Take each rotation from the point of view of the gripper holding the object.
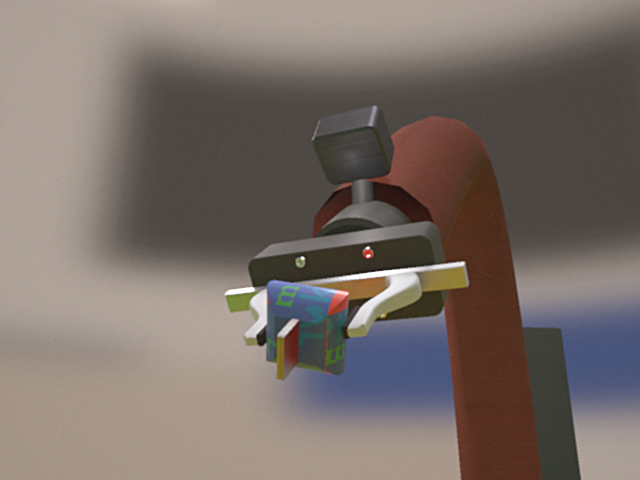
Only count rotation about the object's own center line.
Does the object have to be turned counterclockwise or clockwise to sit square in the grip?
clockwise
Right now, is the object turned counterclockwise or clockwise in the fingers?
counterclockwise
